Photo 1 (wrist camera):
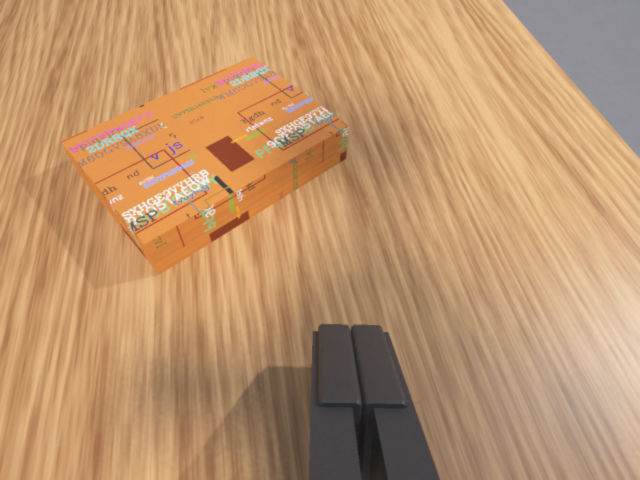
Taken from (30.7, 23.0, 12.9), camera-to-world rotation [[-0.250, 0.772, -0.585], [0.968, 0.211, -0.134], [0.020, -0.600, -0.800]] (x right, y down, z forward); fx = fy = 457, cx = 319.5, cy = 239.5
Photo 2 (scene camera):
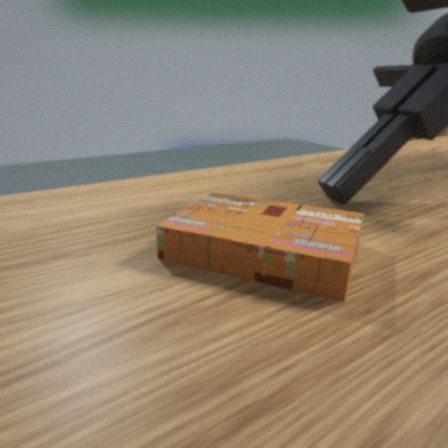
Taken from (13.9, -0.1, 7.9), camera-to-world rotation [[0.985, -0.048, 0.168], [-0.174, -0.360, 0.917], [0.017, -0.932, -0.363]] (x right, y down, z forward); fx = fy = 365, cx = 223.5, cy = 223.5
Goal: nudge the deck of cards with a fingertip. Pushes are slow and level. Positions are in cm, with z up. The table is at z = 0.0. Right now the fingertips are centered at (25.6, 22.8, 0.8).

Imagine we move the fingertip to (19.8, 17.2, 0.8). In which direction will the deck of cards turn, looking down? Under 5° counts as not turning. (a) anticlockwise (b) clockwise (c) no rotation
c

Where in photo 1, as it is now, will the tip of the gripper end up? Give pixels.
(233, 175)

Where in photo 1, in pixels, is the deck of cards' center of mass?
(212, 150)

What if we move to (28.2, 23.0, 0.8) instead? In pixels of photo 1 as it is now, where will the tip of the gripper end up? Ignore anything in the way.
(336, 456)

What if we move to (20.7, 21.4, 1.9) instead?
(342, 196)

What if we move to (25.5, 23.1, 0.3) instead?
(357, 364)
